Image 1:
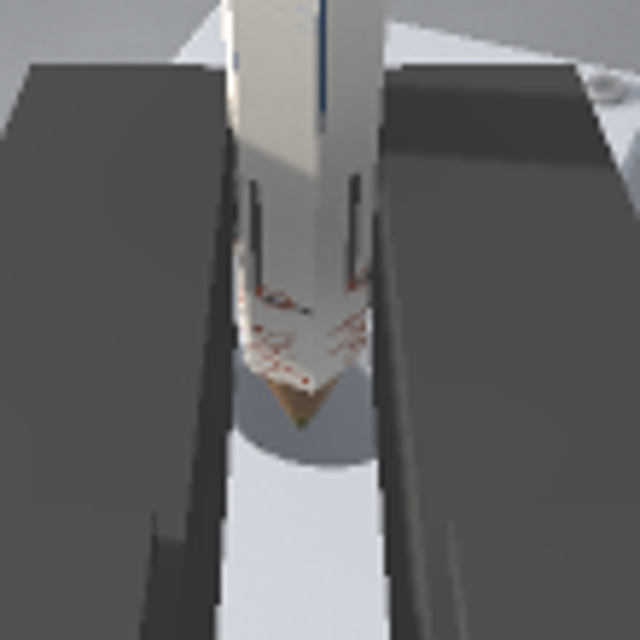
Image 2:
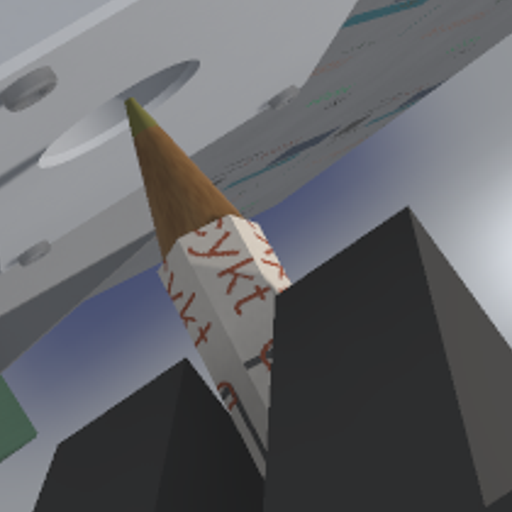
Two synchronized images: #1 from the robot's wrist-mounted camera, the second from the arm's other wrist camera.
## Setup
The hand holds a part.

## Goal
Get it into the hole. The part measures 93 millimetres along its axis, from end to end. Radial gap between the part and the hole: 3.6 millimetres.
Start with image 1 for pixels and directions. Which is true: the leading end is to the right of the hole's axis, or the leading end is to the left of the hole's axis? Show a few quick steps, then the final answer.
Leading end at (301, 423), hole at (331, 388)
Gap along the axis ≈ 0.3 mm
Pushed straight in, it lands at (301, 426)
Its miss has a component of 29.0 px to the left
Scale that way ≈ 11.81 px/mm
Offset = 29.0 / 11.81 = 2.5 mm
So: Left

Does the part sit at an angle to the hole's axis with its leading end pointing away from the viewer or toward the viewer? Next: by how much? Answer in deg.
21° away

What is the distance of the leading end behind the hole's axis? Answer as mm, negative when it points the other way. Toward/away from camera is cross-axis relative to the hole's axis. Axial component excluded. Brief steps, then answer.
Image 1: leading end at (301, 423), hole at (331, 388)
Image 2: leading end at (129, 101), hole at (120, 114)
Let g be the gap along the axis, d the offset away from image 1's camera, and s the offset to the right in image 1
s ≈ -2.5 mm
In image 1 it looks -3.1 mm out along the axis: 0.71 g + 0.7 d + 0.01 s = -3.1
In image 2 it looks -0.6 mm out along the axis: 0.98 g + 0.17 d + 0.04 s = -0.6
Solving: g = 0.3 mm, d = -4.7 mm
So: -4.7
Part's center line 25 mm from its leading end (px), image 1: (302, 289)
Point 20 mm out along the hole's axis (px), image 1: (333, 210)
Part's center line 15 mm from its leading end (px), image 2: (195, 225)
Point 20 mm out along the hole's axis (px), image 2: (230, 282)
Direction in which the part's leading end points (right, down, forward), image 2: [-0.46, -0.75, 0.48]
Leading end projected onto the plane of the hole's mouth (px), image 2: (127, 98)
